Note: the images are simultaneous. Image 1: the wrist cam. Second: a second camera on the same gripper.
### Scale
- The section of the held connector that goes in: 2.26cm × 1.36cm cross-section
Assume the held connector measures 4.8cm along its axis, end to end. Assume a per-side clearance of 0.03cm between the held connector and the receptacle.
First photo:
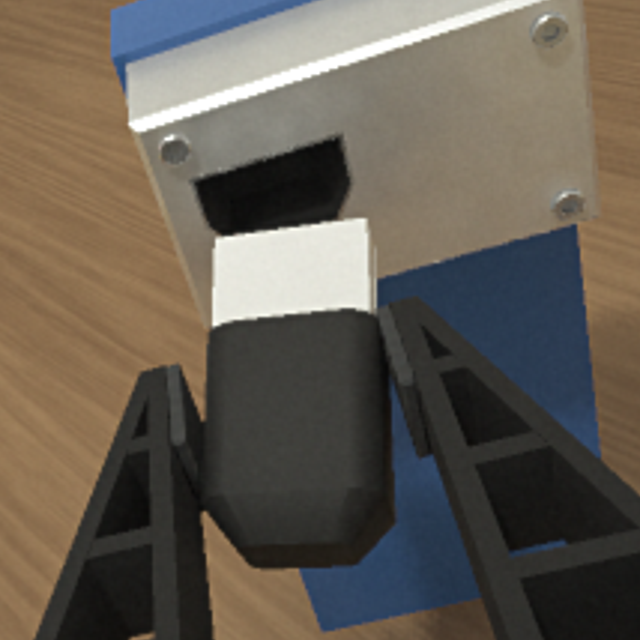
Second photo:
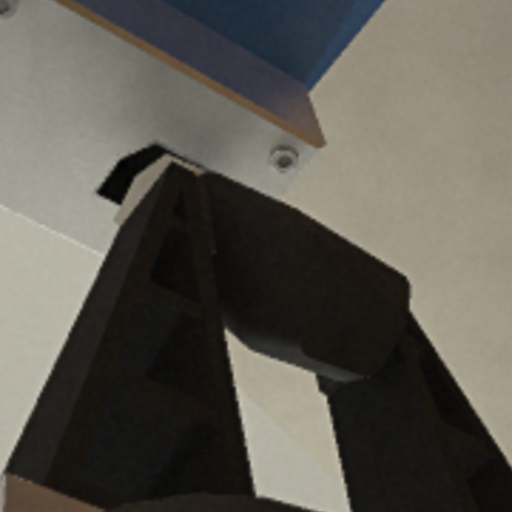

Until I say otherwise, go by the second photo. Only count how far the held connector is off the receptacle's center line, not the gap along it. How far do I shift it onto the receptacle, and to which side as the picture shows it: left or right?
1.9 mm to the left
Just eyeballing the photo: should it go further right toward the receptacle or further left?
It should go further left.
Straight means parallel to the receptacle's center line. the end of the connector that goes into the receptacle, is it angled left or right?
left
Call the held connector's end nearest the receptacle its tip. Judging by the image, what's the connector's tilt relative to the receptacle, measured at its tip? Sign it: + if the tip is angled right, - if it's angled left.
-24°
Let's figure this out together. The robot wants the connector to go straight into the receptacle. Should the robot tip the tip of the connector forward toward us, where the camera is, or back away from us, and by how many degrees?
Forward toward us, 9 degrees.
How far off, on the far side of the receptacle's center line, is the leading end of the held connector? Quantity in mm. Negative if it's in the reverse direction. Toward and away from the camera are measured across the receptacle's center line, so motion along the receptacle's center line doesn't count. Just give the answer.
-3.9
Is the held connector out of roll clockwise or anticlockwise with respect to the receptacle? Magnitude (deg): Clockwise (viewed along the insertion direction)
0 degrees
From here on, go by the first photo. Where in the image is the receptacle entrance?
(276, 197)
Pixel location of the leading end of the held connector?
(298, 251)
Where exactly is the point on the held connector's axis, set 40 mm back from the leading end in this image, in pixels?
(298, 498)
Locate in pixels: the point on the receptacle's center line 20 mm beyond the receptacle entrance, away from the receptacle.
(293, 266)
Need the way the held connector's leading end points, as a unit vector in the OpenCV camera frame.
[0.07, -0.90, 0.44]
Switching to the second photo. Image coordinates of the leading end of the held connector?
(184, 205)
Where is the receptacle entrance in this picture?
(171, 192)
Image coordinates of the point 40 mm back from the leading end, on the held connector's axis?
(319, 304)
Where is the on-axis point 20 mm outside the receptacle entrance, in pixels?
(179, 260)
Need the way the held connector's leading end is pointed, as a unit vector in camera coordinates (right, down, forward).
[-0.38, -0.38, 0.84]
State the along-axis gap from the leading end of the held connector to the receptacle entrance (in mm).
10.2 mm
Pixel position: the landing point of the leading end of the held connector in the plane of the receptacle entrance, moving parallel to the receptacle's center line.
(179, 172)
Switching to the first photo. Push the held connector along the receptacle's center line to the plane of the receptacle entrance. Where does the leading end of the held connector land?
(289, 217)
